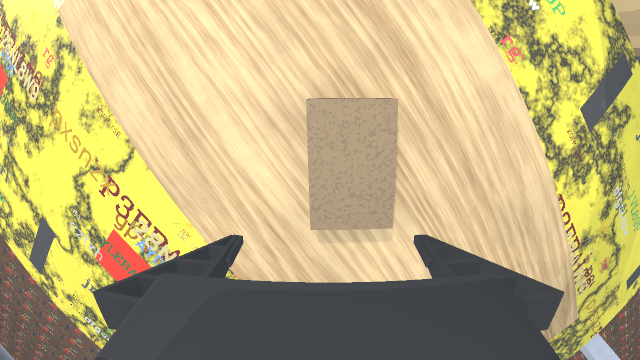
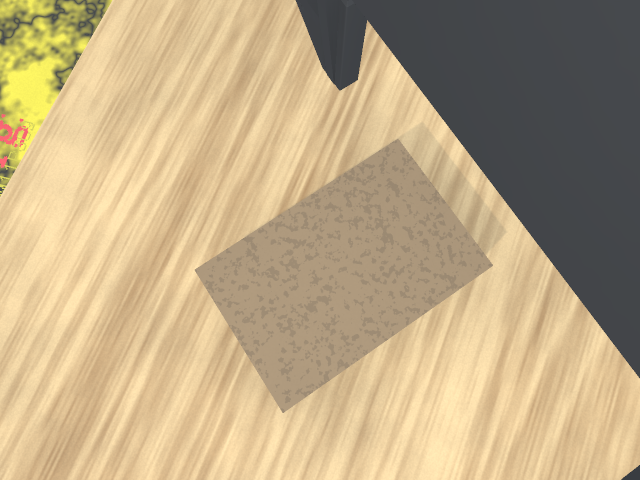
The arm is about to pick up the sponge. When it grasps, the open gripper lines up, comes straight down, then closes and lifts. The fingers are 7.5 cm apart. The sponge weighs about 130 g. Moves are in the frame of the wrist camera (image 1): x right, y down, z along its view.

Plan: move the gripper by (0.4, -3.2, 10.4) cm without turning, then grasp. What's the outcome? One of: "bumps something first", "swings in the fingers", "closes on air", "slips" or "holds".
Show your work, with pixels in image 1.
Open fingertips: (280, 172) and (377, 172)
Their height above the table: 1.1 cm
Way in: a finger hits the sponge at (381, 175).
Answer: bumps something first

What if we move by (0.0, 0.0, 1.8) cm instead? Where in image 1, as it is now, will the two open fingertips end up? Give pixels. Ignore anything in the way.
(252, 232) and (403, 232)

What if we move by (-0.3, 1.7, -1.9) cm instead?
(225, 289) and (416, 291)

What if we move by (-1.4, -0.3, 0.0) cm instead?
(213, 232) and (383, 233)

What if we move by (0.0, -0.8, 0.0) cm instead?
(242, 221) and (414, 221)

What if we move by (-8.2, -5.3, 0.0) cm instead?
(100, 129) and (227, 118)

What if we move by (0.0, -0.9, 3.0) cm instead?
(256, 212) and (397, 211)

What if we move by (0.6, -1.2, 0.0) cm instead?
(255, 212) and (426, 211)

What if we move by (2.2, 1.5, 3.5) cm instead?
(297, 254) and (430, 251)
